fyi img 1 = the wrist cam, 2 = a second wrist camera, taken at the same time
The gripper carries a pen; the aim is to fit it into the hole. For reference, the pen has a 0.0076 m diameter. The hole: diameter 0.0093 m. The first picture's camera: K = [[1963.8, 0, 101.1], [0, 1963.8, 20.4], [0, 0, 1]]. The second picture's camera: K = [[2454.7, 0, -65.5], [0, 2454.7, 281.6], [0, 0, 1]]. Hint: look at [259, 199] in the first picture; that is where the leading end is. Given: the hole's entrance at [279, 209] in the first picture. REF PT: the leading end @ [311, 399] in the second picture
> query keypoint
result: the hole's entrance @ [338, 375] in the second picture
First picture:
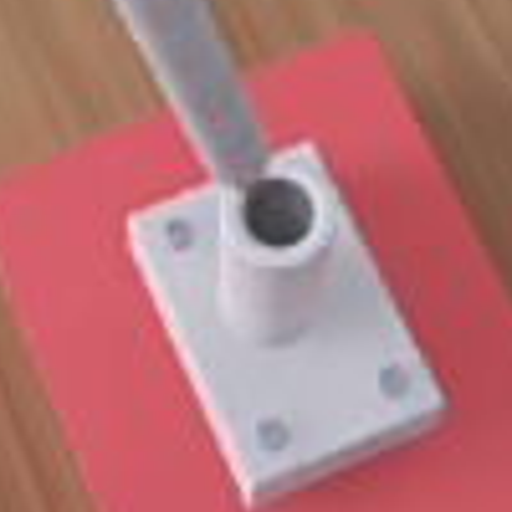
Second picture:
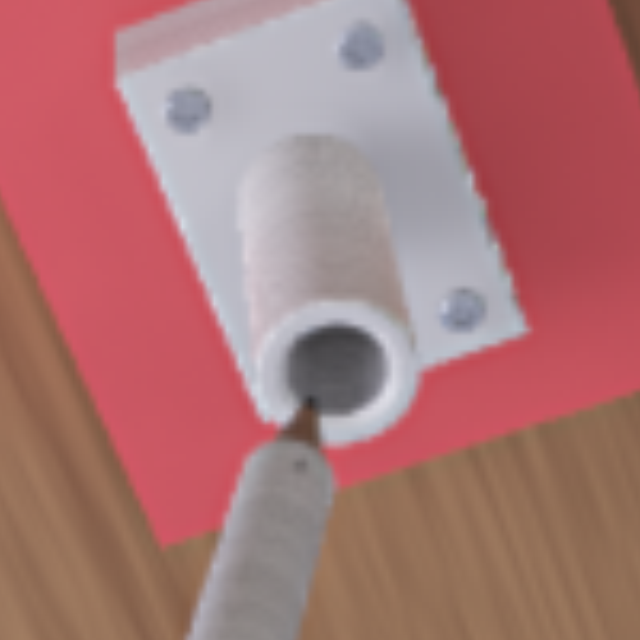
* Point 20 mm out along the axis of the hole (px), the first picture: [285, 152]
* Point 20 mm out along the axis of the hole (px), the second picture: [356, 491]
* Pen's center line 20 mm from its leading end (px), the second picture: [279, 513]
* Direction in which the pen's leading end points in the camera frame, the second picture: [0.26, -0.41, 0.87]
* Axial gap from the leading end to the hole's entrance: 4.4 mm
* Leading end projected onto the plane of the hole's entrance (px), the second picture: [308, 375]
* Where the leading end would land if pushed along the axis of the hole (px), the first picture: [258, 211]

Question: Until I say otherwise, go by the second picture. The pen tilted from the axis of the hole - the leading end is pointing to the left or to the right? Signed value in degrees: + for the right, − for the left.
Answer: +11

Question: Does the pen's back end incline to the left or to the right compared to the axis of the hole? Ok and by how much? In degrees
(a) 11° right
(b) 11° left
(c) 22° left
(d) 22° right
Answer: b

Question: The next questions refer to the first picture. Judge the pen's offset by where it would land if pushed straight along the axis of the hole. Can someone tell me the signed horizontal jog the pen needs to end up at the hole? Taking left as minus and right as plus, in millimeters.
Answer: +2.6 mm

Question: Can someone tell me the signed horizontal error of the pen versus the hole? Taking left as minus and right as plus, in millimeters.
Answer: -2.6 mm
